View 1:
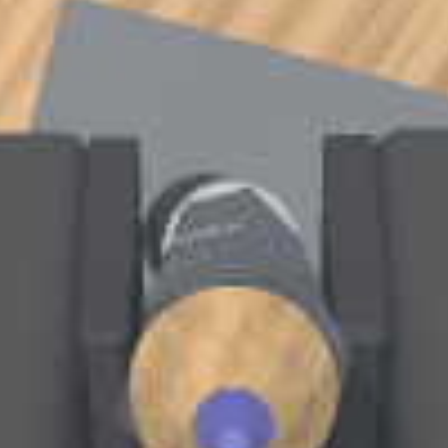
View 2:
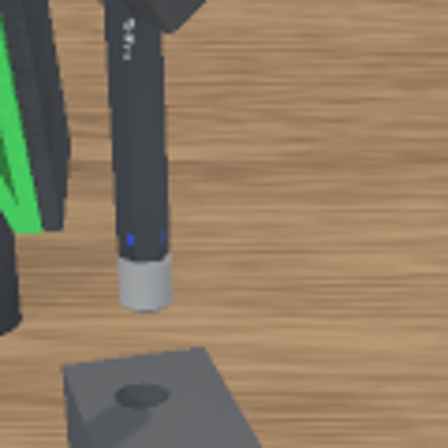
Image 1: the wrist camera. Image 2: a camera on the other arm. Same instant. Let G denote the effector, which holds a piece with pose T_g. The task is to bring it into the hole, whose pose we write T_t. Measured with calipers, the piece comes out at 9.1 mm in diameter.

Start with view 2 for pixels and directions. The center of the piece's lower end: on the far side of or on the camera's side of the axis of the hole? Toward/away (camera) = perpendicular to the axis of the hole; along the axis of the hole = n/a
camera's side
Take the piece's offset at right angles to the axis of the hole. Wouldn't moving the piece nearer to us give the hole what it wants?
No
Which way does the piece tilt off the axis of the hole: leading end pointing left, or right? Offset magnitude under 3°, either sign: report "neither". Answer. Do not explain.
neither
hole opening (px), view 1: x=206, y=238
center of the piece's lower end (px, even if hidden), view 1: x=231, y=243
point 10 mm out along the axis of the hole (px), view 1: x=205, y=247
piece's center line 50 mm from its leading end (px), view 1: x=232, y=311
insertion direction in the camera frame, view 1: [0.08, -0.06, 0.99]
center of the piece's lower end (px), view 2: x=146, y=304
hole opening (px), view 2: x=141, y=394
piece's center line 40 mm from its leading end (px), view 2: x=135, y=72
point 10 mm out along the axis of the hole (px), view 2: x=139, y=343
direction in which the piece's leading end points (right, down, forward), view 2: [0.00, 0.86, 0.51]
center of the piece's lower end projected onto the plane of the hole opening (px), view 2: x=151, y=397
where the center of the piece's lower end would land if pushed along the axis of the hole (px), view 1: x=231, y=227
